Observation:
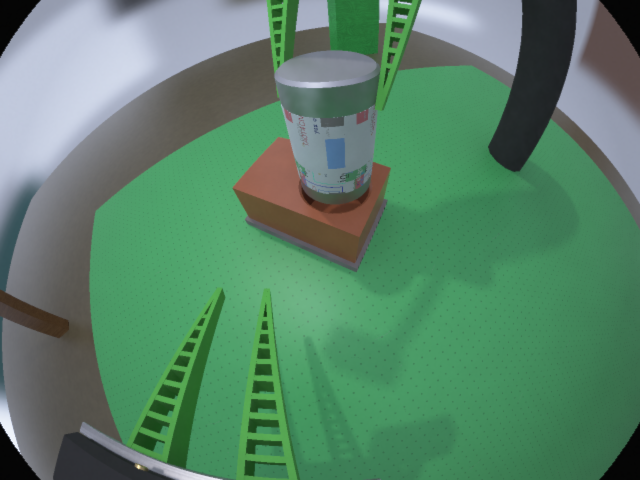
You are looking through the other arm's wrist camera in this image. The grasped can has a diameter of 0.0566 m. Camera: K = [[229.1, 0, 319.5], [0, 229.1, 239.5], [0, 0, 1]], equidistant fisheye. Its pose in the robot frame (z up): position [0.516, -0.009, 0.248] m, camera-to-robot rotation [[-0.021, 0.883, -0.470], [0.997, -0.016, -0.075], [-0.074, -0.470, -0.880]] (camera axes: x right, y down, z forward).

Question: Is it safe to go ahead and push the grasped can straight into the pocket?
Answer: Yes. It's lined up and straight, so guide it straight in.
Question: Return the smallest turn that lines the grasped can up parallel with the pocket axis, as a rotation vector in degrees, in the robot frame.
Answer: [-1, -2, 0]
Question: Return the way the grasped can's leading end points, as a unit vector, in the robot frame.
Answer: [-0.03, 0.02, -1.00]
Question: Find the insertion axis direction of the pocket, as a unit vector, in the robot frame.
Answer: [0.00, 0.00, -1.00]
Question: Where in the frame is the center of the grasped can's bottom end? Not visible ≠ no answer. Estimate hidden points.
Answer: x=335, y=177
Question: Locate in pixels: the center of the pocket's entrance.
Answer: x=335, y=183
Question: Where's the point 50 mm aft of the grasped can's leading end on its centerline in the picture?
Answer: x=332, y=127
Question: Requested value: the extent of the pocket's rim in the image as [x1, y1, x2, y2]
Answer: [301, 160, 369, 211]
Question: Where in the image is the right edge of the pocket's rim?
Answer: x=369, y=183
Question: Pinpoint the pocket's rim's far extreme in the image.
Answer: x=334, y=160
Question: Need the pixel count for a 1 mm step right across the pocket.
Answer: 1.2
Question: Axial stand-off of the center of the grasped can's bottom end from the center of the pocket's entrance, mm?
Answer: 7 mm
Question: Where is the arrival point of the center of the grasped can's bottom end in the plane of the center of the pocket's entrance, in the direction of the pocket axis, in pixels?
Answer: x=335, y=183
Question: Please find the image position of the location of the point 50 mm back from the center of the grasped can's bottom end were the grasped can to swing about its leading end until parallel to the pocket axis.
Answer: x=333, y=126
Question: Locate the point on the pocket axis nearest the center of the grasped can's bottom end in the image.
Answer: x=335, y=177
